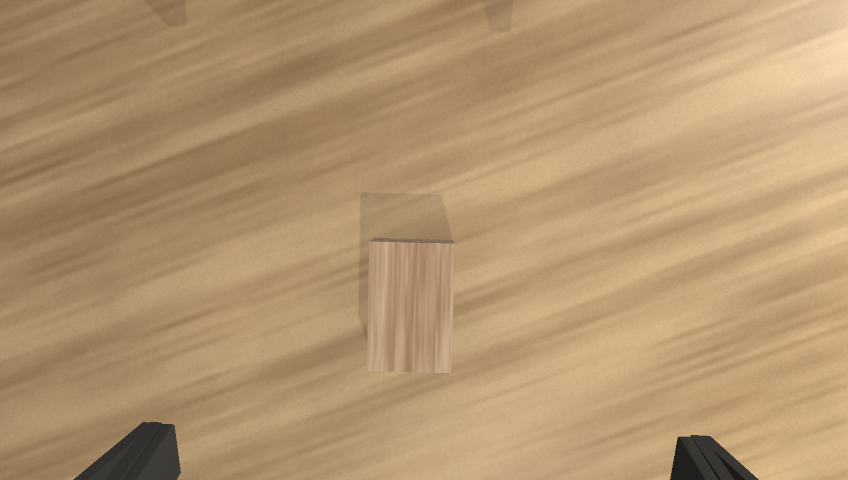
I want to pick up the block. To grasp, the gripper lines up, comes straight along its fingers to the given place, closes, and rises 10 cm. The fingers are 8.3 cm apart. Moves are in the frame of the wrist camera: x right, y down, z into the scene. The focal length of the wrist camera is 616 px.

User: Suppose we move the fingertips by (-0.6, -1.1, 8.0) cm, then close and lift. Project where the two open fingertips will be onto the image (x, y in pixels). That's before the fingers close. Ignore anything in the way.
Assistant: (265, 320) and (543, 327)

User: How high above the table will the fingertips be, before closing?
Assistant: 2.8 cm

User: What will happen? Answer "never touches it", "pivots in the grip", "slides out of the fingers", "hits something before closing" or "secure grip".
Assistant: never touches it

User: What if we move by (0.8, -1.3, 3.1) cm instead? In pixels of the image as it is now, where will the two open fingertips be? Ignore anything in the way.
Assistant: (270, 342) and (649, 350)

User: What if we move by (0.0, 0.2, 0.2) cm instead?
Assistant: (184, 457) and (666, 469)
